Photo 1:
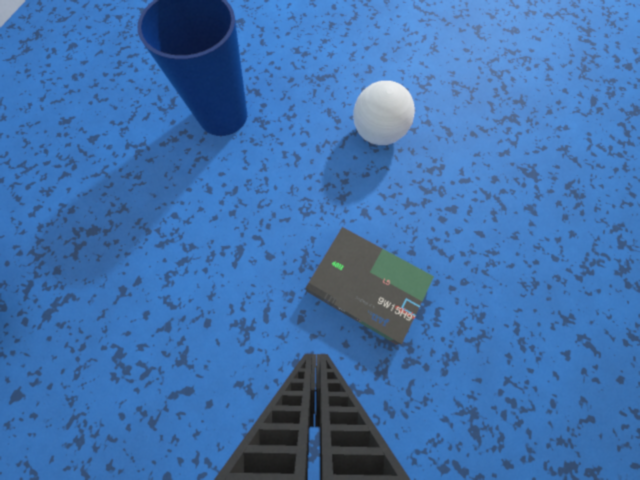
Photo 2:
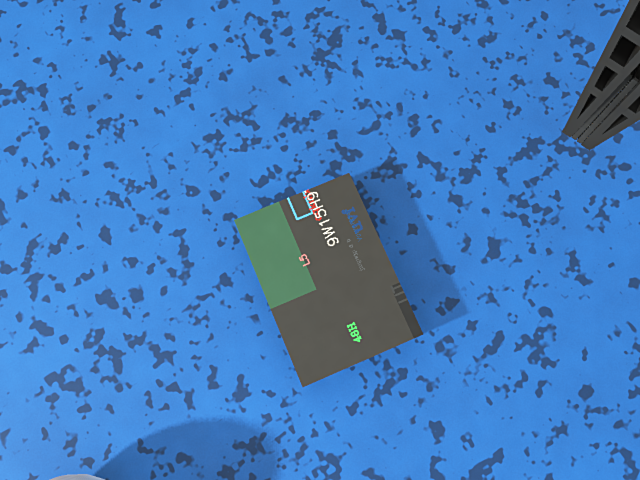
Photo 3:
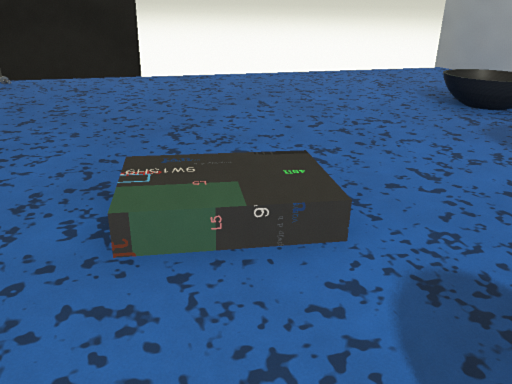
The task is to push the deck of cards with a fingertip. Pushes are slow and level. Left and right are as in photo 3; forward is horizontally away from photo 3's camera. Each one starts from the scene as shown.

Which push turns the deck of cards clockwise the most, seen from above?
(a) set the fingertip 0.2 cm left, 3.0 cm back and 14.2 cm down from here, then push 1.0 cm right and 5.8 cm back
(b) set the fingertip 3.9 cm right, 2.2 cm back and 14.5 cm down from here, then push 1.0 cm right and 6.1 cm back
(b)

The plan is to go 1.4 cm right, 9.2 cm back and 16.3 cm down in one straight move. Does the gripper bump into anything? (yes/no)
yes

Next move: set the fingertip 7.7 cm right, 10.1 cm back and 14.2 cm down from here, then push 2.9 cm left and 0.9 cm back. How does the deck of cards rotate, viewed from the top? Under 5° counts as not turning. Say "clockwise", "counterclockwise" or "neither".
clockwise

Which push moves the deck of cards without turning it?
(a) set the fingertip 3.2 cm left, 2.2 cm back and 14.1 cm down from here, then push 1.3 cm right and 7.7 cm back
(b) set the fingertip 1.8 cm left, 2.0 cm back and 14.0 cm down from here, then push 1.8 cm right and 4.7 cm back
(b)

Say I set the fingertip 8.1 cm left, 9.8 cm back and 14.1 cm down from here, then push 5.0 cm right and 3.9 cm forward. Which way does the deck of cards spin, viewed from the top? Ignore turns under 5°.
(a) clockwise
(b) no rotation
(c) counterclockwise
a

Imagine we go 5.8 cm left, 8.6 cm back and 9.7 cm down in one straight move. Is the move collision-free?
Yes

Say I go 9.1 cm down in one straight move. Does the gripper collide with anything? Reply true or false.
false

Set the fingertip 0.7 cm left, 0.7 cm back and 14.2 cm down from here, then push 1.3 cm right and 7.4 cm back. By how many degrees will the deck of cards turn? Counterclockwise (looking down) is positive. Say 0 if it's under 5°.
0

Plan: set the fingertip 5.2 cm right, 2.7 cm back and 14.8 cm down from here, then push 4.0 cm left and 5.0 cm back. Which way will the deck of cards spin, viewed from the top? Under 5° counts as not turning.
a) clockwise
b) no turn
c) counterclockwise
a

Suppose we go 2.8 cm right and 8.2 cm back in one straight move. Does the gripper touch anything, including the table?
No.
